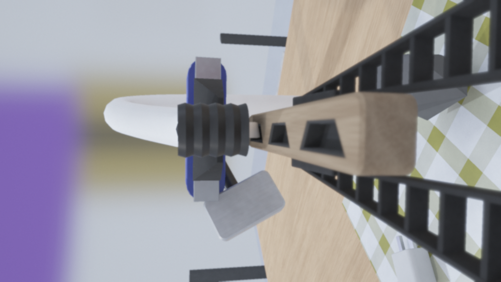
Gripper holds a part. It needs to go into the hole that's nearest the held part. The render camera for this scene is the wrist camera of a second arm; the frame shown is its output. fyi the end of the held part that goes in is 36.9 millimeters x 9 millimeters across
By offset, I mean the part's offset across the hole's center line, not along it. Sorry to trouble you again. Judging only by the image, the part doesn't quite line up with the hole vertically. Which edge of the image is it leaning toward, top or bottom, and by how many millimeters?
Top, 2.1 mm
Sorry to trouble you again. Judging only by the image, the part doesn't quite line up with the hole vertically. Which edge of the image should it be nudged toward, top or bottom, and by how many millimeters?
Bottom, 2.1 mm
